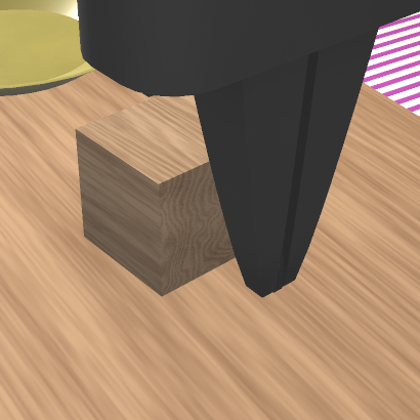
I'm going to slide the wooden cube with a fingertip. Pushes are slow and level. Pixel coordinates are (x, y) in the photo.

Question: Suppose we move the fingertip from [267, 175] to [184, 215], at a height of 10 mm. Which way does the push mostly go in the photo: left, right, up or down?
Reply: left

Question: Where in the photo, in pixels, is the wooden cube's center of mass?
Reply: [170, 188]

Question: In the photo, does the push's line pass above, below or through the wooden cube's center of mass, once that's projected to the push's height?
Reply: Through it

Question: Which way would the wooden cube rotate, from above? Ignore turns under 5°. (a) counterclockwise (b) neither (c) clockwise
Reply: b
